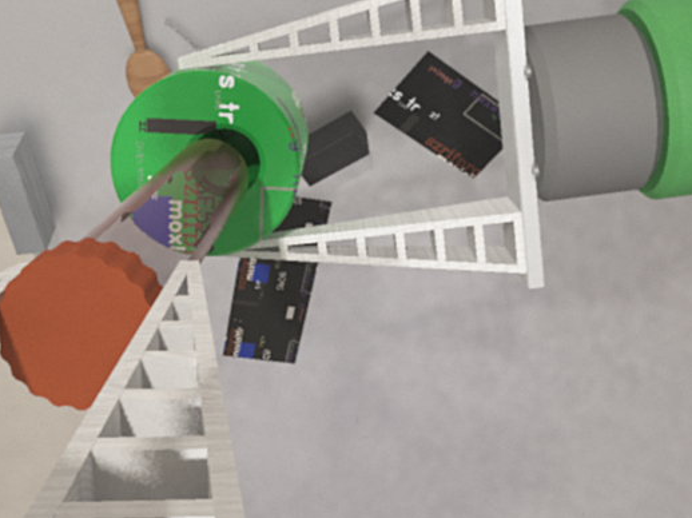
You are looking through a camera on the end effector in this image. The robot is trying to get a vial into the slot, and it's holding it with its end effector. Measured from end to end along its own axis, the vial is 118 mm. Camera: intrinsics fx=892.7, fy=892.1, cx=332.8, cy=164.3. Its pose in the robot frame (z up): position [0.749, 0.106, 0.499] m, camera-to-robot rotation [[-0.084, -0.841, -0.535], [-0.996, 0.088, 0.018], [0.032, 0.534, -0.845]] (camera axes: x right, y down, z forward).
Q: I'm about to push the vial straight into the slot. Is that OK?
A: No. Swing the vial's back end 2 degrees right, pivoting on its tip. Move the vial 2.7 mm down in the image. Then push it straight in.

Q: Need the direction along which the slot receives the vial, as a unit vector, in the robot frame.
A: [-0.34, -0.02, -0.94]

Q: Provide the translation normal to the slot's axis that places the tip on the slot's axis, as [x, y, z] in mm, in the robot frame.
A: [-2.5, 0.2, 0.9]

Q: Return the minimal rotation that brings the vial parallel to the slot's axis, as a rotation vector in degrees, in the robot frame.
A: [2, 0, -1]
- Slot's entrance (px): (224, 164)
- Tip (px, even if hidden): (210, 175)
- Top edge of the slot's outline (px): (223, 129)
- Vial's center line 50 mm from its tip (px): (171, 222)
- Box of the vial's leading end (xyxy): [177, 142, 244, 209]
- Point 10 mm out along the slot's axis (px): (219, 171)
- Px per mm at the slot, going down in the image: 2.9
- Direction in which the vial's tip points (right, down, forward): [0.06, -0.22, 0.97]

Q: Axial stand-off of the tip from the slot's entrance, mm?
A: Unclear when looking along the axis: about 13 to 44 mm. A look from the side would help.
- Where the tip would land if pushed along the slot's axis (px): (223, 156)
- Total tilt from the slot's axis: 2 degrees
